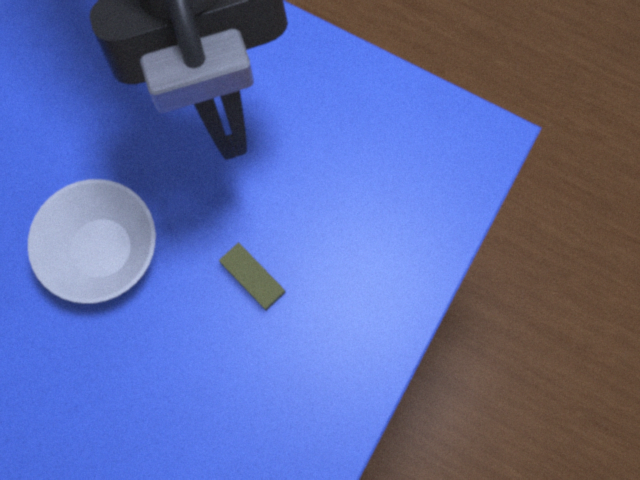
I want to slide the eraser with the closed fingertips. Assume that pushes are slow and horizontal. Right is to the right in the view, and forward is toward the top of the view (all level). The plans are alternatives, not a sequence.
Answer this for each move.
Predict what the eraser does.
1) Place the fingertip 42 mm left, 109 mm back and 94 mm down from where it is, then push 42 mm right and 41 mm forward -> It slides, and turns clockwise by about 40° (seen from above).
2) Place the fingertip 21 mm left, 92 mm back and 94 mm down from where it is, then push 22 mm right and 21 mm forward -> It slides, and turns clockwise by about 40° (seen from above).
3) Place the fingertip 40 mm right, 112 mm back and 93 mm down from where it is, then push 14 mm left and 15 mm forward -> It slides along with almost no turn.
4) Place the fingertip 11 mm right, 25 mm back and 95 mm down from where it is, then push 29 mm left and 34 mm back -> It slides, and turns counterclockwise by about 20° (seen from above).
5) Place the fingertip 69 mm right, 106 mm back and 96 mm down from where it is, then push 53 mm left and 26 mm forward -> It slides along with almost no turn.
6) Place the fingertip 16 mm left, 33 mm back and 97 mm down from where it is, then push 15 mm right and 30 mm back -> It slides along with almost no turn.
